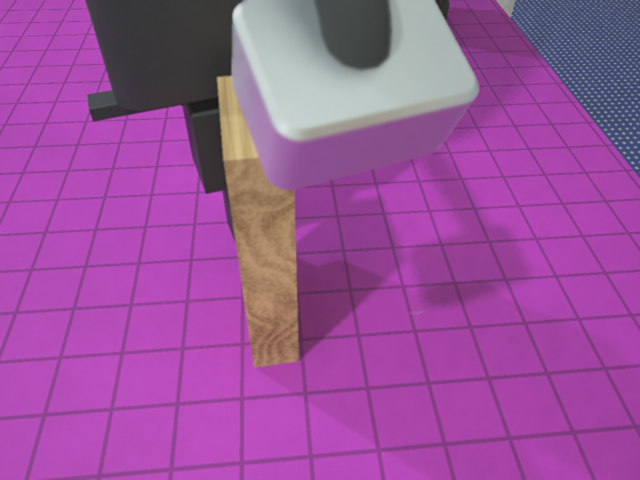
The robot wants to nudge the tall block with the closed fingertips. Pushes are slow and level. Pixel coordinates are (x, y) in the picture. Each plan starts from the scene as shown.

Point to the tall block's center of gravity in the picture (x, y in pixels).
(263, 237)

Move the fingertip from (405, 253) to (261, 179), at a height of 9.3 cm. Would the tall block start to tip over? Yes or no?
Yes

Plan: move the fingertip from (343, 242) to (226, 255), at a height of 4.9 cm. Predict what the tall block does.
It starts to tip over.
